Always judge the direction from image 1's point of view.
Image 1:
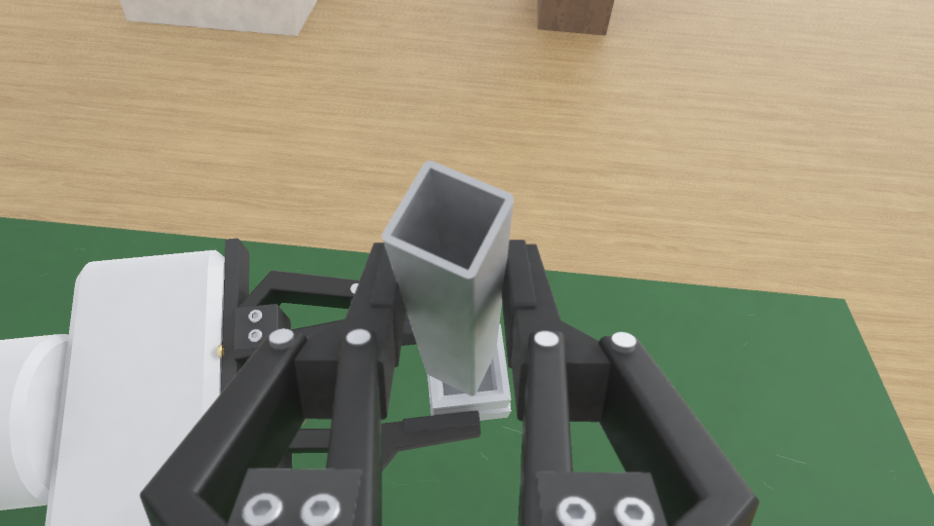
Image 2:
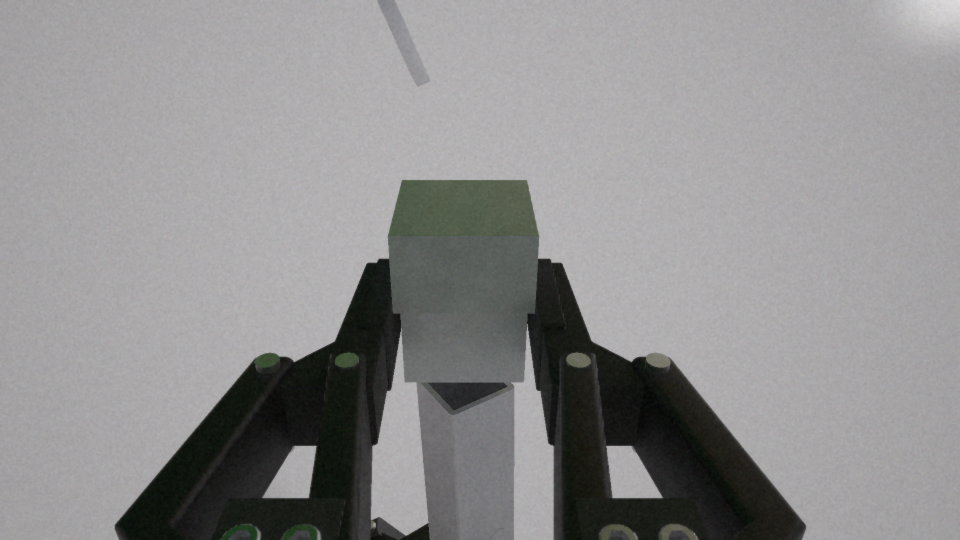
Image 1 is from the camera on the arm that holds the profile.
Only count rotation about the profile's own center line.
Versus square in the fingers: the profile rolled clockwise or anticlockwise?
Clockwise
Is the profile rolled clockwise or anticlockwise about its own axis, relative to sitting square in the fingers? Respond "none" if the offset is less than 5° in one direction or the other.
Clockwise
